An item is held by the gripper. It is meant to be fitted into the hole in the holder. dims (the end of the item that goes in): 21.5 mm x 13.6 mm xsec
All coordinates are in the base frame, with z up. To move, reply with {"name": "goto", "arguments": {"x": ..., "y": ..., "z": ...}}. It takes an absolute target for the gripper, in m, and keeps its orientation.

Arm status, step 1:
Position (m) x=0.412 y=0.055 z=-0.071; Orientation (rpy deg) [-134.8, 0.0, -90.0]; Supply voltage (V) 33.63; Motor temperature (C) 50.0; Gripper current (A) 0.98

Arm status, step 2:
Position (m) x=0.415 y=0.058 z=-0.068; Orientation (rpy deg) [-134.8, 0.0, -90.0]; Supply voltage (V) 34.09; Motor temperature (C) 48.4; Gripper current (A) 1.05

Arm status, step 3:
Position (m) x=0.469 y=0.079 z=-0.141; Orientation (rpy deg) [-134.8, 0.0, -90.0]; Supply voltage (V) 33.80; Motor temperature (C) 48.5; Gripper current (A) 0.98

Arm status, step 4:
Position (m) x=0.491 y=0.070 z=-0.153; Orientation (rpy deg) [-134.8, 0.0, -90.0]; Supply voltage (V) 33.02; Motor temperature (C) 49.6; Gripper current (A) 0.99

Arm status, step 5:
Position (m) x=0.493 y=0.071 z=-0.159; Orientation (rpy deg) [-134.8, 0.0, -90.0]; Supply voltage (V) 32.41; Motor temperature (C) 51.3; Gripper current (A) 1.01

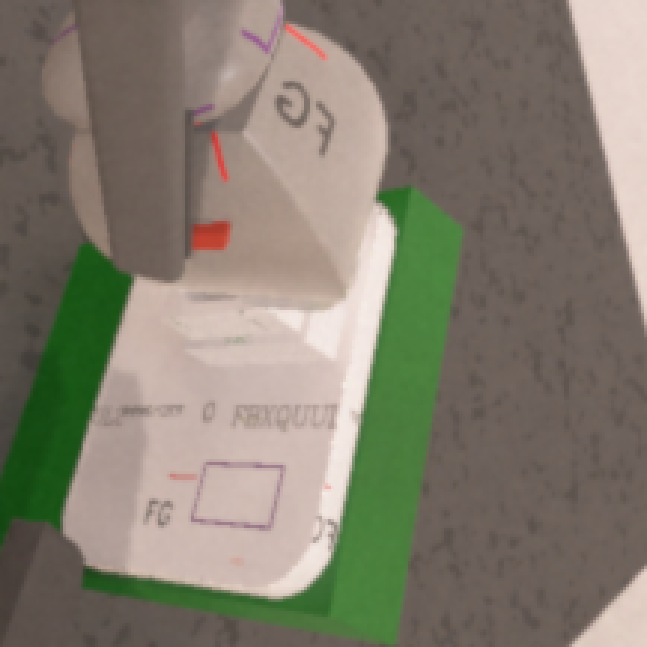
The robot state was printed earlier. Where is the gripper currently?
x=0.493 y=0.071 z=-0.159
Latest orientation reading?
[-134.8, 0.0, -90.0]
